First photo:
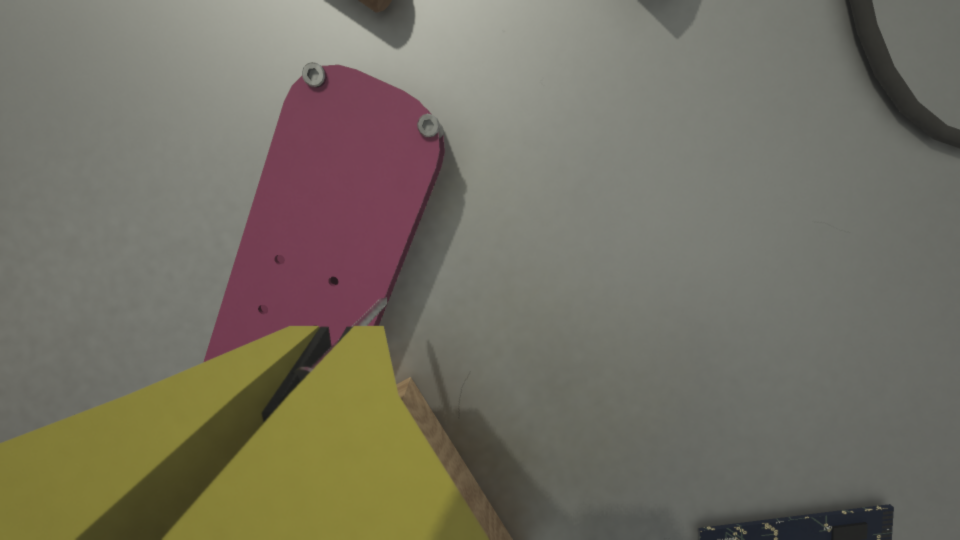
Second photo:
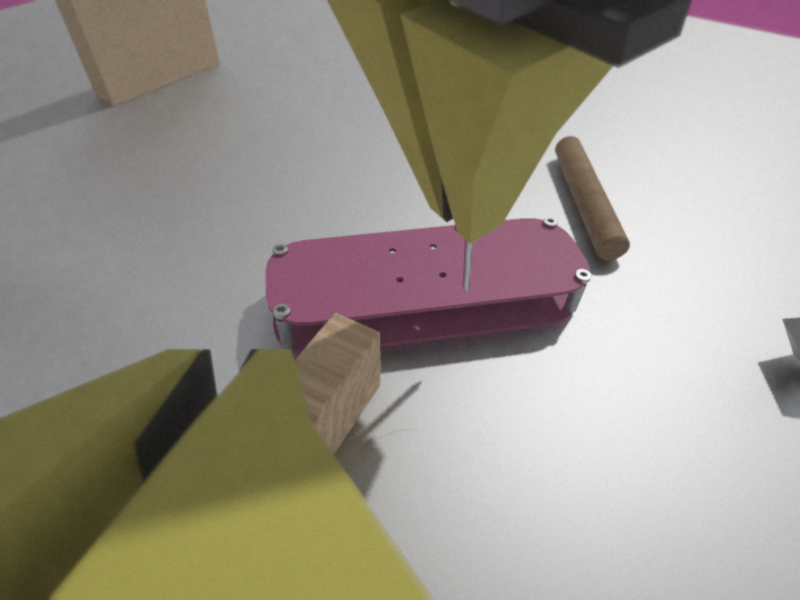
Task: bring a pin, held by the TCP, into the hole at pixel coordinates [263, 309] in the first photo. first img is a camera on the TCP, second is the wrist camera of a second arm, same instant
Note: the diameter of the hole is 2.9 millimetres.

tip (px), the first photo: x=386, y=298
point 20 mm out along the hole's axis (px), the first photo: x=224, y=334
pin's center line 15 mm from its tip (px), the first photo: x=367, y=317
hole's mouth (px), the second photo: x=392, y=250
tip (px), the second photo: x=465, y=293
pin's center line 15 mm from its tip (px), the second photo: x=467, y=258
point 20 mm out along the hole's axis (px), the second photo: x=393, y=207
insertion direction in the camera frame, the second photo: [-0.01, 0.69, 0.73]
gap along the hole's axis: 6.1 mm
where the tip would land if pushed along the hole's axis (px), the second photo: x=463, y=306
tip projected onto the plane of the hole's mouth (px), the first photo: x=390, y=292
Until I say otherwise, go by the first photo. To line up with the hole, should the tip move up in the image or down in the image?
down
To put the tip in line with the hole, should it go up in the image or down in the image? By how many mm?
down, 5.1 mm
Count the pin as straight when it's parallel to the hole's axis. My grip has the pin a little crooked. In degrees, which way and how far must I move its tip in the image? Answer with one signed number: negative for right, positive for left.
5°
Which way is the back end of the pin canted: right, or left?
It's canted left.
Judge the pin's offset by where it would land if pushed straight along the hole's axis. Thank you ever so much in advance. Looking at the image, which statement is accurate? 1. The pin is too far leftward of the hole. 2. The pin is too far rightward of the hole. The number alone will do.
2
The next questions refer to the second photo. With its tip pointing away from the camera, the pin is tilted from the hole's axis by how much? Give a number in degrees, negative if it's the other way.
-3
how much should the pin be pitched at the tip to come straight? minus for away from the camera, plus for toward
-3°
